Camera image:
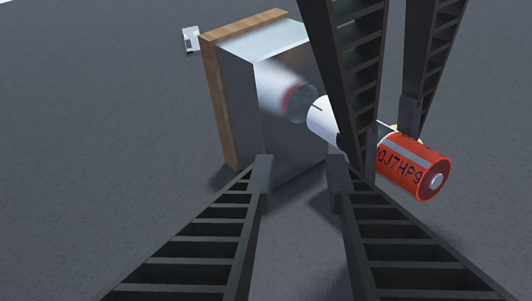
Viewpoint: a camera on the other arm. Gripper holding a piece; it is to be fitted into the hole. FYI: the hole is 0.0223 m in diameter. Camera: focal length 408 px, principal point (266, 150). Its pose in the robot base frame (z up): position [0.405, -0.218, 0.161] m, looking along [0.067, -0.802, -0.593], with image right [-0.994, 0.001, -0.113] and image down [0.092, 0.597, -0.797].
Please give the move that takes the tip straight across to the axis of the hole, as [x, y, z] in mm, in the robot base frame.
[2.5, 1.8, 2.7]
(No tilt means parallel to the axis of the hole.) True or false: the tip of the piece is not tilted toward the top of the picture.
False
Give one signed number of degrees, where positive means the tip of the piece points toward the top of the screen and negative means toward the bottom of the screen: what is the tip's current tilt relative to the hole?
1.8
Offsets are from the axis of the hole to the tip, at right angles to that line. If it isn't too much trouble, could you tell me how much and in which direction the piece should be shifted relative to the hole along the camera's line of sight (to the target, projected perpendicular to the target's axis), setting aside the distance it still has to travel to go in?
4.1 mm toward the camera
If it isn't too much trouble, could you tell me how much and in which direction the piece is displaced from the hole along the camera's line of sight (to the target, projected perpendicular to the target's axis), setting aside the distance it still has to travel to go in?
4.1 mm away from the camera
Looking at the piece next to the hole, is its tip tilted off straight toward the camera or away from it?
Its tip is tilted off away from the camera.
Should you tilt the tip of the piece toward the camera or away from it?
toward
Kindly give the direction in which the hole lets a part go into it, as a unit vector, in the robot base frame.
[0.59, -0.81, 0.00]
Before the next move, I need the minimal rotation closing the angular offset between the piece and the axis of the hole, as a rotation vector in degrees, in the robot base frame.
[0, 0, 3]
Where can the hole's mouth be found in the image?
(303, 104)
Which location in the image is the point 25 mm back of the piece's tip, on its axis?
(355, 133)
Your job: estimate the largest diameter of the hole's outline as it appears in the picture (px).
42
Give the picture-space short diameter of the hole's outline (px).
28
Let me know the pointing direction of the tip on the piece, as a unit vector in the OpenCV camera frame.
[-0.55, -0.45, 0.70]
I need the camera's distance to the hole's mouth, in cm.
22.0 cm
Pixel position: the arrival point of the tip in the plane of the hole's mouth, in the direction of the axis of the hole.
(307, 106)
